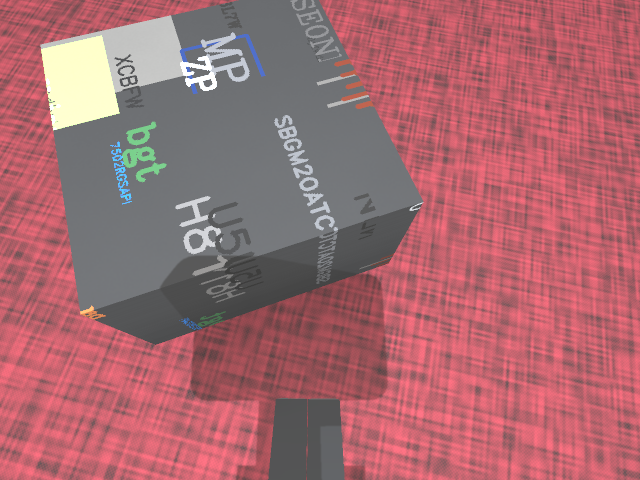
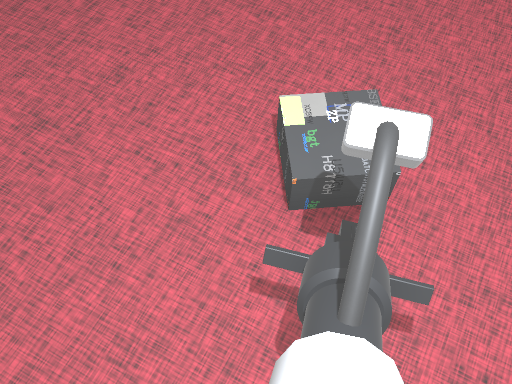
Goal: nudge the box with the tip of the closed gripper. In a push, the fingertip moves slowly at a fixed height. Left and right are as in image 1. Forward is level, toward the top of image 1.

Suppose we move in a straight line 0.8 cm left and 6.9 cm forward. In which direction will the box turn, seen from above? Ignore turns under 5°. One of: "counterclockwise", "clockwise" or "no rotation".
counterclockwise

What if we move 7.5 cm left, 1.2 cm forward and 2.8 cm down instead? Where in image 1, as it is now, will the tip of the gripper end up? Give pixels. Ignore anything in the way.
(96, 381)

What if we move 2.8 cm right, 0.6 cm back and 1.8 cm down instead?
(393, 439)

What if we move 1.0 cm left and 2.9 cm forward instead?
(277, 317)
